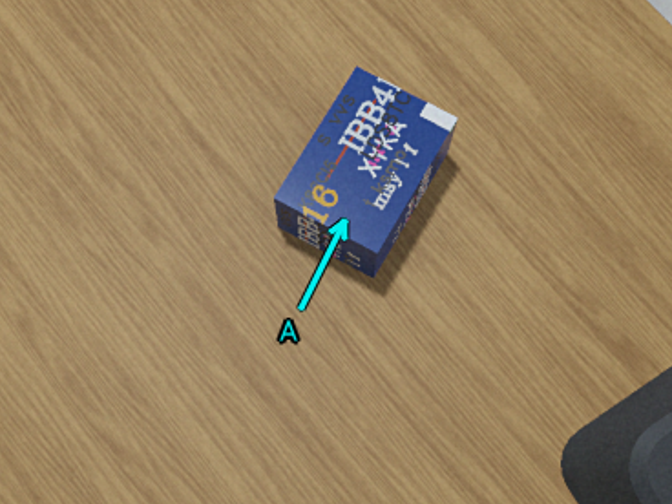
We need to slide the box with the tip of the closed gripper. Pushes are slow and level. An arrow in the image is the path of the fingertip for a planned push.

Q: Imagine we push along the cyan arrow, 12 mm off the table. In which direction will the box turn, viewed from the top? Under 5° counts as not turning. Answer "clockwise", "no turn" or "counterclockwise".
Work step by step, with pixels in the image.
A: The push goes from (301, 307) to (344, 221).
In the image, it goes mostly up.
The center of mass is at (365, 174). Projected to the push's height, it's at (364, 179).
The push's line passes through the center of mass.
Pushing up, through the center of mass, slides it with almost no turn.
Answer: no turn
